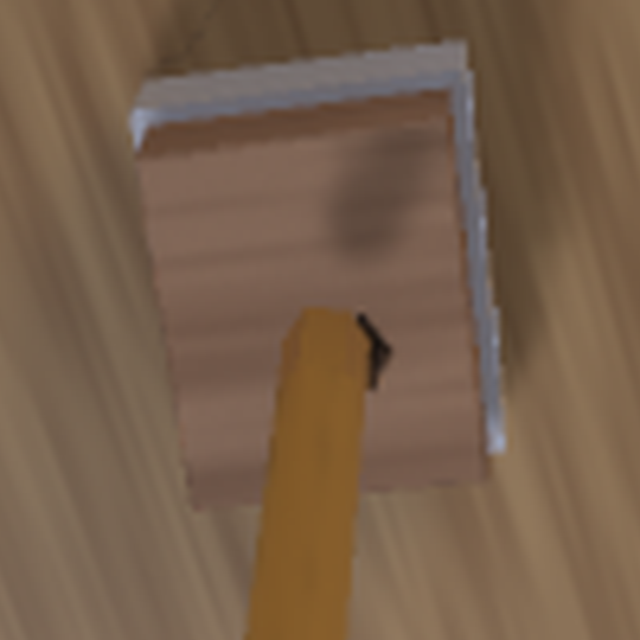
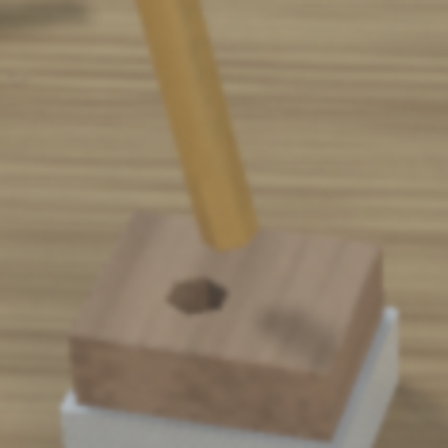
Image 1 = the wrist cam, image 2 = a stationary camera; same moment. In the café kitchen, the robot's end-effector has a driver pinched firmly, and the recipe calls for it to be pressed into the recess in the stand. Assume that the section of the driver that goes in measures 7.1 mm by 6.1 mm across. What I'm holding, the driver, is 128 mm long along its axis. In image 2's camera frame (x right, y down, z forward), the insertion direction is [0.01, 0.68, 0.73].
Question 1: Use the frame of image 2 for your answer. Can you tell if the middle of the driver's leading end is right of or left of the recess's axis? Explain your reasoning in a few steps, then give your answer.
Tip at (231, 238), recess at (197, 295)
Gap along the axis ≈ 8.5 mm
Pushed straight in, it lands at (234, 297)
Its miss has a component of 37.0 px right
Scale that way ≈ 8.35 px/mm
Offset = 37.0 / 8.35 = 4.4 mm
Answer: right
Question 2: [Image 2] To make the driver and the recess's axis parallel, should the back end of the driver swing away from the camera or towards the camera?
towards
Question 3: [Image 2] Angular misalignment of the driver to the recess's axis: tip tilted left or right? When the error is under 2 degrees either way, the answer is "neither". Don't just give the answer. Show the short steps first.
Tip at (231, 238)
20 mm back along its center line: (190, 87)
If it were straight, that would be at (223, 91)
The difference has a component of 32.1 px left
At about 8.83 px/mm, that's 32.1 / 8.83 = 3.6 mm
Its back end leans asin(3.6 / 20) = 10° that way, so its tip points right
Answer: right
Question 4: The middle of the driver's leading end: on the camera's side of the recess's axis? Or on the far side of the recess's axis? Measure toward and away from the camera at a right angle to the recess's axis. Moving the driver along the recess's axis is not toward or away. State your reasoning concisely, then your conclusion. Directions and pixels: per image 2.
Image 2: tip at (231, 238), recess at (197, 295)
Image 1: tip at (326, 338), recess at (345, 355)
Let g be the gap along the axis, d the offset away from image 2's camera, and s the offset to the right in image 2
s ≈ 4.4 mm
In image 2 it looks 6.3 mm out along the axis: 0.81 g + 0.59 d = 6.3
In image 1 it looks -1.7 mm across the axis (right is positive): -0.83 d - 0.56 s = -1.7
Solving: g = 8.4 mm, d = -0.9 mm
Answer: camera's side
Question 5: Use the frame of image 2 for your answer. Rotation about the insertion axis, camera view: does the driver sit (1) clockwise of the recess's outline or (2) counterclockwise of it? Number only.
1
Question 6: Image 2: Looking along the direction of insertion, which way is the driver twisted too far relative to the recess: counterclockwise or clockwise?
clockwise
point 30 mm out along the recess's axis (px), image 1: (324, 489)
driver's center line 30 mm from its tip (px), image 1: (304, 551)
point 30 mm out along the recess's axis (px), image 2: (183, 77)
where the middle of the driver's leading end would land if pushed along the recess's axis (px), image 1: (332, 305)
